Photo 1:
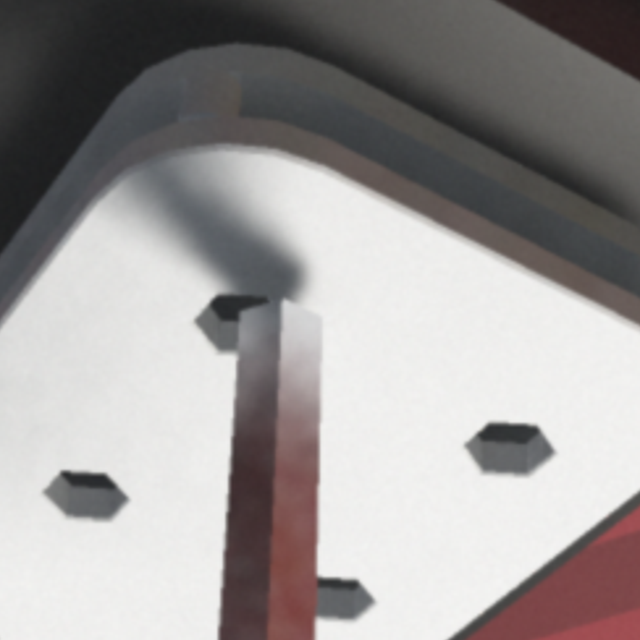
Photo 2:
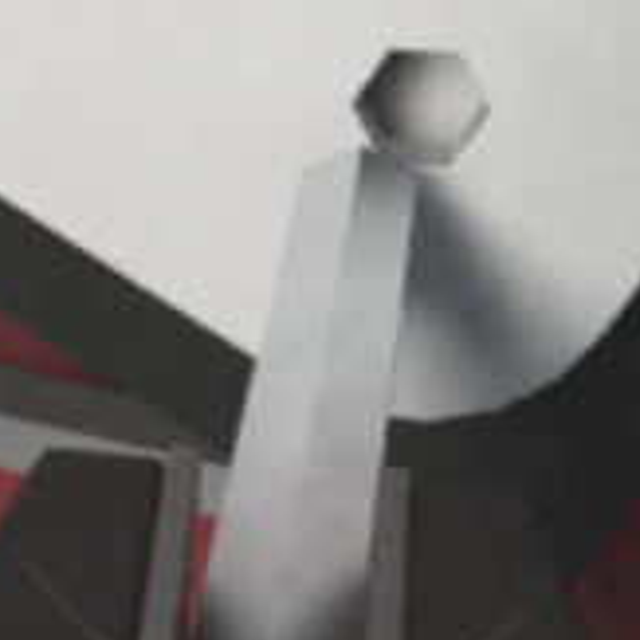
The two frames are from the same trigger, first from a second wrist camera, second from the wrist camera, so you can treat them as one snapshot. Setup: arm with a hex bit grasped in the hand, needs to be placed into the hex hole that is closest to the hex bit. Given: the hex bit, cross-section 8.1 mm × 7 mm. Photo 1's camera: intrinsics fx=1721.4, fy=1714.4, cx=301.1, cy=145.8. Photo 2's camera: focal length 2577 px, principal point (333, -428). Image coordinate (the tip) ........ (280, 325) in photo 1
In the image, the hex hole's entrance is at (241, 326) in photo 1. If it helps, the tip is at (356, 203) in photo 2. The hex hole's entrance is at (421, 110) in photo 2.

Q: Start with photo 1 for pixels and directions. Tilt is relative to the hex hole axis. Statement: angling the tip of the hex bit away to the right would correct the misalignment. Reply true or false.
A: true

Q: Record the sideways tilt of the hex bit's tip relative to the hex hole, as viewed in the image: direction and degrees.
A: Left, 2°

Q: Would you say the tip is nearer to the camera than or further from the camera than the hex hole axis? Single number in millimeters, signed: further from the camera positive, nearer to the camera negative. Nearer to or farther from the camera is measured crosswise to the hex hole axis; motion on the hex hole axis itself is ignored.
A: -5

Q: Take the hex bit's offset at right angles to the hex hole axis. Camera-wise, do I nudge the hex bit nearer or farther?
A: farther
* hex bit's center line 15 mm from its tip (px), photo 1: (274, 468)
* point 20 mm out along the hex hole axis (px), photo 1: (219, 509)
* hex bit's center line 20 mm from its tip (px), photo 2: (329, 353)
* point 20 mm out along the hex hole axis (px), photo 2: (418, 252)
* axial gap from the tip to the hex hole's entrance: 4 mm
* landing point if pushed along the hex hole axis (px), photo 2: (358, 176)
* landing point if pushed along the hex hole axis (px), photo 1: (283, 292)

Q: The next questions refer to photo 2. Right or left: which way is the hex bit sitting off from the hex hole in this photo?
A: left

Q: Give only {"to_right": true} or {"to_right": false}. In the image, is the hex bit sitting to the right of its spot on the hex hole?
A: {"to_right": false}
